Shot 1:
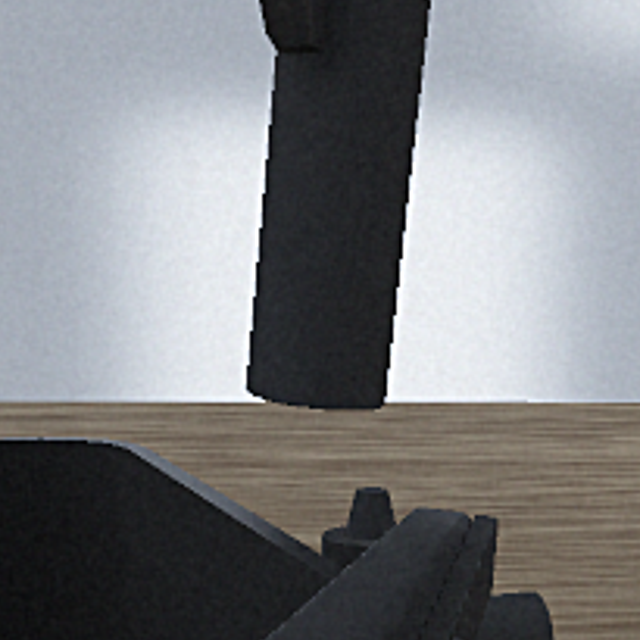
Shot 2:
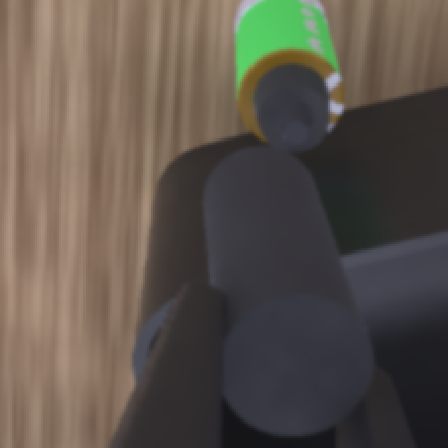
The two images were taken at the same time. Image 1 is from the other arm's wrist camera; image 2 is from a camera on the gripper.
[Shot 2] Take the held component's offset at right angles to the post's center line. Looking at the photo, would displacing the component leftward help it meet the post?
No
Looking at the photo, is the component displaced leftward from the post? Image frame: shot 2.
Yes
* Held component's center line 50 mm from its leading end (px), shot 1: (355, 13)
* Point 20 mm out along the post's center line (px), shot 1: (372, 340)
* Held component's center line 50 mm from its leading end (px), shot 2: (293, 353)
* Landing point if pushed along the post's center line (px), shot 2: (257, 167)
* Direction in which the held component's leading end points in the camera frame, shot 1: [-0.14, 0.97, 0.18]
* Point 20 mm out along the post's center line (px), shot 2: (303, 185)
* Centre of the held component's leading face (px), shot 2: (259, 198)
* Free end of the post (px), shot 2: (295, 132)
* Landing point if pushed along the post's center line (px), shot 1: (316, 482)
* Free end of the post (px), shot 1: (371, 490)
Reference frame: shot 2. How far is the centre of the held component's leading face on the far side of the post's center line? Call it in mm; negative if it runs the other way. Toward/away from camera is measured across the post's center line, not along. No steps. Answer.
5.9
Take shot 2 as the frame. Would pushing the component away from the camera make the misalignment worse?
Yes
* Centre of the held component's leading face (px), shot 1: (316, 397)
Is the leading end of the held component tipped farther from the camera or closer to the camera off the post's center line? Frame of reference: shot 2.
Farther
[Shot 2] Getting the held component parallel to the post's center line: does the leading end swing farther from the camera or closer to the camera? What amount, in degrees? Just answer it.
Closer, 5.2 degrees
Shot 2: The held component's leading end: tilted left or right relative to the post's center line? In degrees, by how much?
Left, 3.7 degrees
